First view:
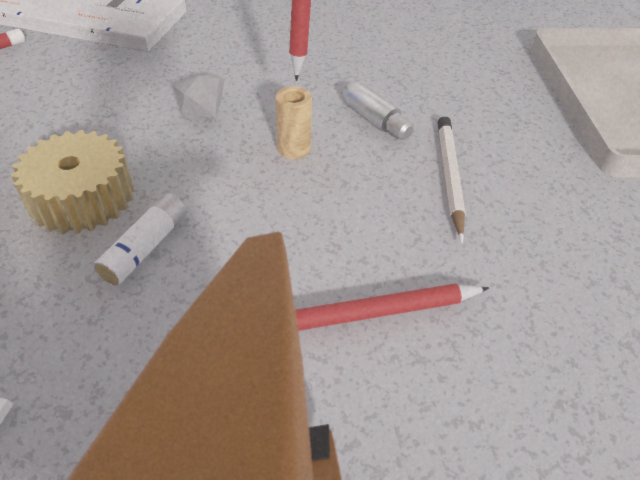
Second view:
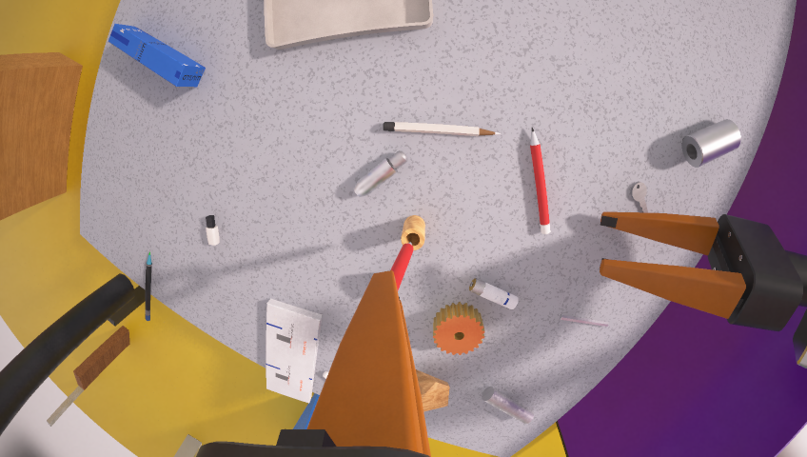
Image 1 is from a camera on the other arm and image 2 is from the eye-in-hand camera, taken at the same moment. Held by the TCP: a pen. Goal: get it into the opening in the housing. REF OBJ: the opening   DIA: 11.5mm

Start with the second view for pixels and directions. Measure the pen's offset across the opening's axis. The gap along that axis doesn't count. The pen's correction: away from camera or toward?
Away from the camera.
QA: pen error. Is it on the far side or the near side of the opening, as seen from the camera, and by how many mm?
Near side, 1.1 mm
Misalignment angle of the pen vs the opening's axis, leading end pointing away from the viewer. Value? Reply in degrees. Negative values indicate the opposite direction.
2
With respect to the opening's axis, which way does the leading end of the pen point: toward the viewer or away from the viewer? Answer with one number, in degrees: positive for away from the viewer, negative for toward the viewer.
2
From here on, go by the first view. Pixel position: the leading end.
(296, 80)
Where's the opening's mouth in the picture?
(293, 96)
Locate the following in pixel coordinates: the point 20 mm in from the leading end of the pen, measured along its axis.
(298, 43)
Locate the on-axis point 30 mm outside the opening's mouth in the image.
(293, 43)
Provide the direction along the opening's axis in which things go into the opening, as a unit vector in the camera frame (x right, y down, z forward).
[-0.03, 0.67, 0.74]
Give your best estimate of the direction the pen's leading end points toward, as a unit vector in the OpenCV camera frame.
[-0.09, 0.73, 0.68]
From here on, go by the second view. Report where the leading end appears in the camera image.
(410, 242)
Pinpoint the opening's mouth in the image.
(412, 239)
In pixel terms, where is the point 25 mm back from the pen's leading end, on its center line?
(405, 253)
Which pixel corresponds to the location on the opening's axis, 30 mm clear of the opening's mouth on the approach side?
(410, 255)
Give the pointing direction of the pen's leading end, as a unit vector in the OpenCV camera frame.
[0.16, -0.29, 0.94]
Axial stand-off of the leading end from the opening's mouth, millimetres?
8.4 mm
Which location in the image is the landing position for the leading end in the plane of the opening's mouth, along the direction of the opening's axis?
(411, 238)
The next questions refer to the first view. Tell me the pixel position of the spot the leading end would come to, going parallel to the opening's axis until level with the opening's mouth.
(296, 94)
